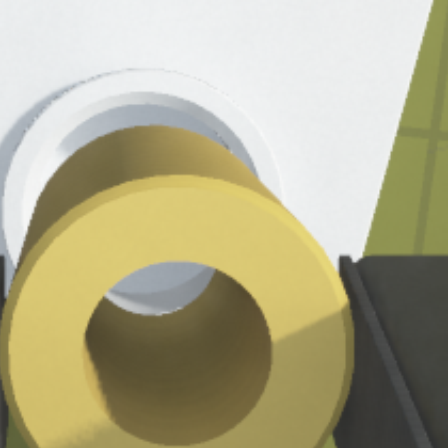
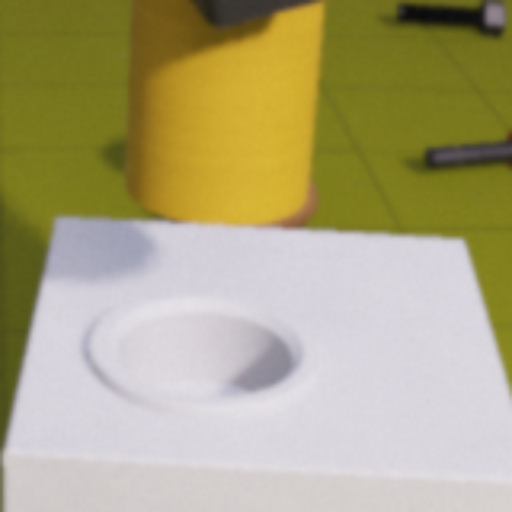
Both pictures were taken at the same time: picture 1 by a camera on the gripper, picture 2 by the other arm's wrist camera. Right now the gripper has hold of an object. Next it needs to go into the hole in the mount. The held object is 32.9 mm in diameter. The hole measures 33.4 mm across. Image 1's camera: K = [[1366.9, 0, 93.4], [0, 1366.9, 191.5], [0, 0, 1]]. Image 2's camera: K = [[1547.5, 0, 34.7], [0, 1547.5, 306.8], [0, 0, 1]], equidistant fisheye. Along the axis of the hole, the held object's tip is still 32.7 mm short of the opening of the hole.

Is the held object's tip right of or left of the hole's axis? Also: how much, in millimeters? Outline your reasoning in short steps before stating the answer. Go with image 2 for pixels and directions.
Tip at (216, 186), hole at (206, 344)
Gap along the axis ≈ 32.7 mm
Pushed straight in, it lands at (205, 344)
Its miss has a component of 0.1 px left
Scale that way ≈ 5.29 px/mm
Offset = 0.1 / 5.29 = 0.0 mm
=> 0.0 mm
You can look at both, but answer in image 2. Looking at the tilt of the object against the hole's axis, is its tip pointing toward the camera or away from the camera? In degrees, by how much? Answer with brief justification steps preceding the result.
If it were straight, the object would be seen about 66° from end-on
It's seen about 66° from end-on
Its rear end leans 66 - 66 = 0°
=> 0°
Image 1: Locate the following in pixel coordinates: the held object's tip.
(152, 250)
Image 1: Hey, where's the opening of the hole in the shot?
(142, 212)
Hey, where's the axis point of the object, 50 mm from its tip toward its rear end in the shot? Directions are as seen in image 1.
(174, 342)
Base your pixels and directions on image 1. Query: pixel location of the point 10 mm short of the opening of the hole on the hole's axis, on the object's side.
(145, 222)
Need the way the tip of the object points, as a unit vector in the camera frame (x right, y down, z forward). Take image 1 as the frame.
[0.00, -0.13, 0.99]
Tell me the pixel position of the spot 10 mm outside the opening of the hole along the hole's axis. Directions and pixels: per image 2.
(209, 298)
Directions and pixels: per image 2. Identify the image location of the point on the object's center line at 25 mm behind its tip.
(224, 55)
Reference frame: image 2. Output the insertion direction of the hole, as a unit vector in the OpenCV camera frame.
[-0.01, 0.88, 0.48]
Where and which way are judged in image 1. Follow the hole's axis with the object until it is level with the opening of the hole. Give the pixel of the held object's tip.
(143, 212)
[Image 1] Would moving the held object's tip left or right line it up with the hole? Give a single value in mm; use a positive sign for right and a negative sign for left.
0.0
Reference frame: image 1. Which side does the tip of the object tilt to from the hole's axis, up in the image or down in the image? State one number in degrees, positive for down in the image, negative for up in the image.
0
